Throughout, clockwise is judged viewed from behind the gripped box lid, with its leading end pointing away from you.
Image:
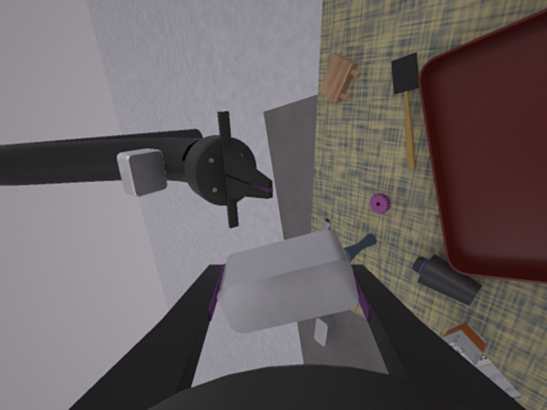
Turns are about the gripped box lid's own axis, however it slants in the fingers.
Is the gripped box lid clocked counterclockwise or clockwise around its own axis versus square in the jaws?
Counterclockwise
